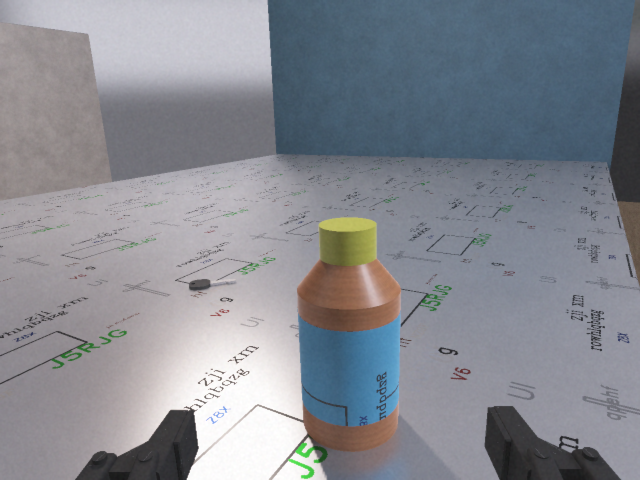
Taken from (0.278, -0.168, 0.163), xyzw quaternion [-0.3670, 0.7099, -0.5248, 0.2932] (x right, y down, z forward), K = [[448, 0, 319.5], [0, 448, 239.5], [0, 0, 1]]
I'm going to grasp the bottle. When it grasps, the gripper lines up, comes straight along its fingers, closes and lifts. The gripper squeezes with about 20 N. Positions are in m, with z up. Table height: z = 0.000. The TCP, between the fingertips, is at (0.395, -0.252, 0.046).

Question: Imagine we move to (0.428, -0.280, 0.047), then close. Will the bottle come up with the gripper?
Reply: No.

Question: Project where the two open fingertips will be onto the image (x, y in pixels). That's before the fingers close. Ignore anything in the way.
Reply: (230, 366) and (464, 363)

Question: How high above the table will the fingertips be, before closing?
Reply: 0.047 m

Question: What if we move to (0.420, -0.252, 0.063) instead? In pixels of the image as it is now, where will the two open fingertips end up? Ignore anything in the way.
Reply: (172, 362) and (436, 358)

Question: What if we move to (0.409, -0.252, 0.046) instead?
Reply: (185, 410) and (456, 407)
